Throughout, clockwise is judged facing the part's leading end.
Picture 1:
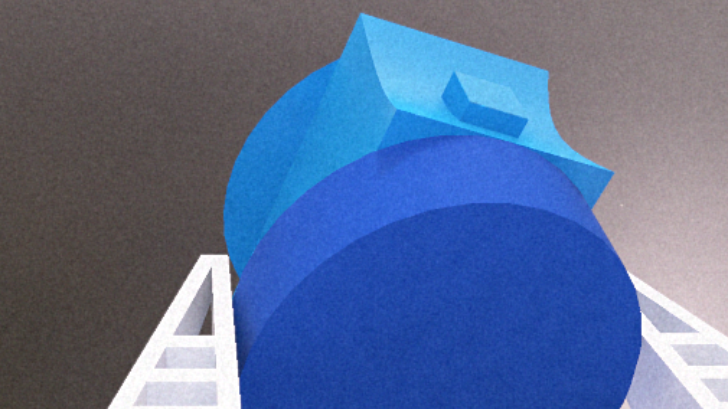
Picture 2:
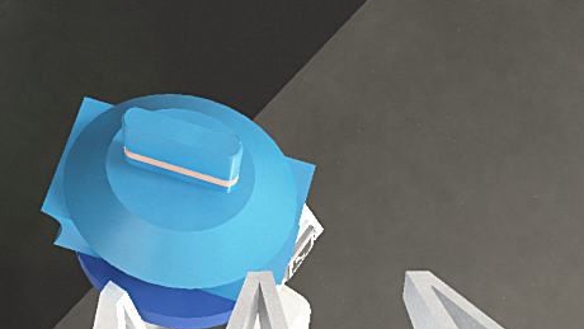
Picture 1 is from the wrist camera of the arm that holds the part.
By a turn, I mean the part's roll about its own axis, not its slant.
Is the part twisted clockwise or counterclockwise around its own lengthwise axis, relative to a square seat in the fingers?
counterclockwise
